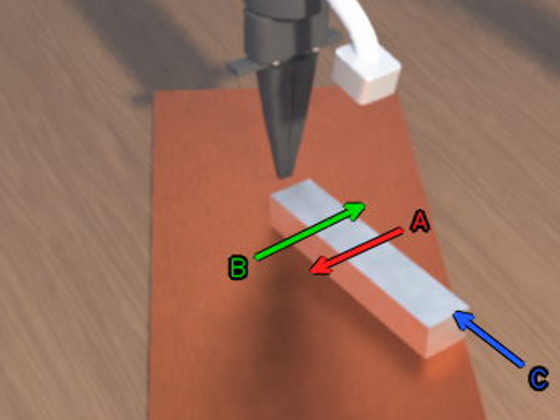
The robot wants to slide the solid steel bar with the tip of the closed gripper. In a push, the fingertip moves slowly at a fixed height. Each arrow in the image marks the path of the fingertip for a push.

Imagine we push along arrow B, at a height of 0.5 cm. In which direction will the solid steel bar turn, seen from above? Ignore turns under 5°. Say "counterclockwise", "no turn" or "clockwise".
clockwise
